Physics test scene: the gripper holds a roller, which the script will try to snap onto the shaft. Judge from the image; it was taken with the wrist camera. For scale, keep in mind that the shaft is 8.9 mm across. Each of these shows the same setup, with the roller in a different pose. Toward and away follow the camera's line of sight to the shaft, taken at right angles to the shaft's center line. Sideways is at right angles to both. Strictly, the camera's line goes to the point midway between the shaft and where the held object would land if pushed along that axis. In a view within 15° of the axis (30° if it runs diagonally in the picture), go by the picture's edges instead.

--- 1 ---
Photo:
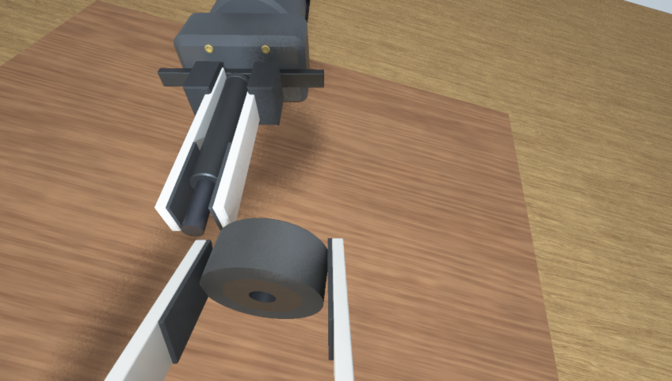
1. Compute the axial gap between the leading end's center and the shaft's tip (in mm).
7.0

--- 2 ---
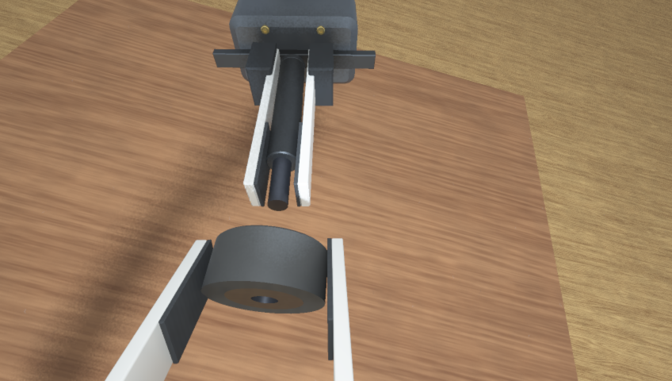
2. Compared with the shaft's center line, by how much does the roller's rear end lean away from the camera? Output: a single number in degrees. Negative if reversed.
3
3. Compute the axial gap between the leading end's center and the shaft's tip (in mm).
19.6

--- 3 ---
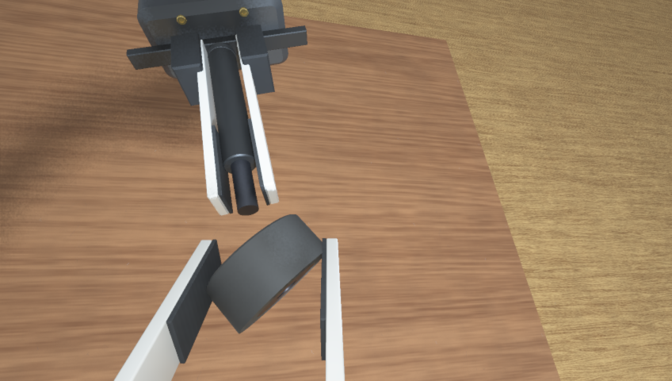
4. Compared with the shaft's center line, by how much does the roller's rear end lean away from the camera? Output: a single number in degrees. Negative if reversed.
8
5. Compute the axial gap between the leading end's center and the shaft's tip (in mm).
18.9
